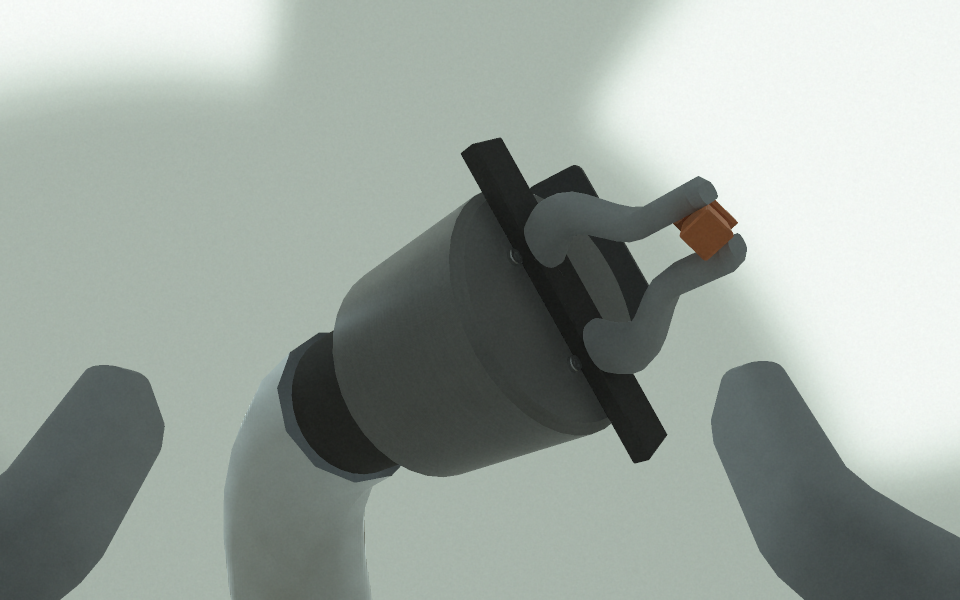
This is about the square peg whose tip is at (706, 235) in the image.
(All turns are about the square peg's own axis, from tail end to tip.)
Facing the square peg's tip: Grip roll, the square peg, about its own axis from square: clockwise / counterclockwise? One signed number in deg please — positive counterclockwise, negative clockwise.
16
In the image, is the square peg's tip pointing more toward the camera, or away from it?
toward
